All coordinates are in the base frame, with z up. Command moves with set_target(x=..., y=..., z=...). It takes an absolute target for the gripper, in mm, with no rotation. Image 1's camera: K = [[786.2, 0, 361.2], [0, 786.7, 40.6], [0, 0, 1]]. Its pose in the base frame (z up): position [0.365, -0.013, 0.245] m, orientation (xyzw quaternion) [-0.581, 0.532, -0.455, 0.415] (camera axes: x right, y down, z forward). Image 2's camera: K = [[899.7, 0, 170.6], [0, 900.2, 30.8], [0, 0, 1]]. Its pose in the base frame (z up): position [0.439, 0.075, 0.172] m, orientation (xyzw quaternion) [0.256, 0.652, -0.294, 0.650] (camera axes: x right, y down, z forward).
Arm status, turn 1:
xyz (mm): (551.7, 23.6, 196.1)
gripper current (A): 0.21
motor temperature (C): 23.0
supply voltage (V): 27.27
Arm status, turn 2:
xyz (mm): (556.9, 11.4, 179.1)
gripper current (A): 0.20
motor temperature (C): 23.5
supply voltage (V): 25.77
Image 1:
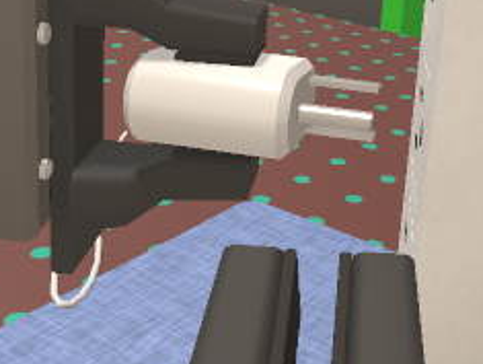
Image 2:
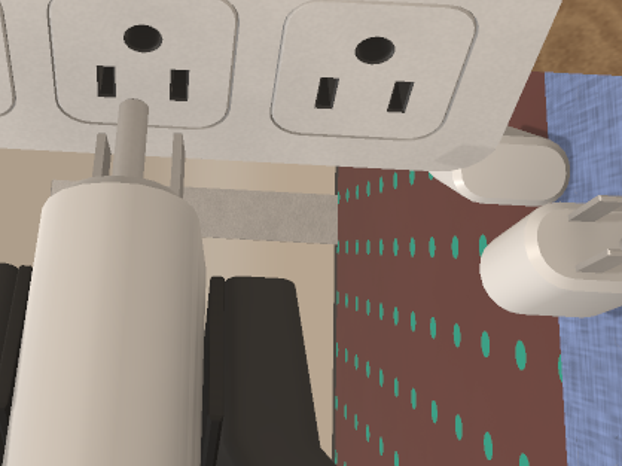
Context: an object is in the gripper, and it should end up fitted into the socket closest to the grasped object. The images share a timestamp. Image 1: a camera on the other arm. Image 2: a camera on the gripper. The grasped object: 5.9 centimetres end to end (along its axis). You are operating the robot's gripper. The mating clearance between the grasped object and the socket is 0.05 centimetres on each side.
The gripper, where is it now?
(556.9, 11.4, 179.1)
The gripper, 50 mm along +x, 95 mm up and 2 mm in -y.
set_target(x=606.9, y=9.4, z=274.1)
